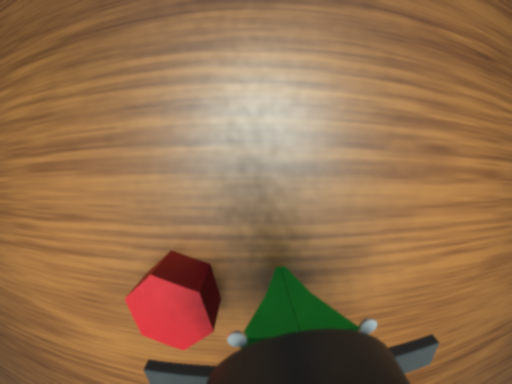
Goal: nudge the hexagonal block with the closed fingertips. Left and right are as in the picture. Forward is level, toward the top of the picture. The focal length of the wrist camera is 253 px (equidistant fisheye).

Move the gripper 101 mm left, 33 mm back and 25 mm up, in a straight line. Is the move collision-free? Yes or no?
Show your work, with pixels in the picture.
Path of the gripper's tip: (280, 275) to (106, 332)
Height above the table: 5 mm to 30 mm
After 31 mm, a finger hits the hexagonal block at (212, 330).
Answer: No
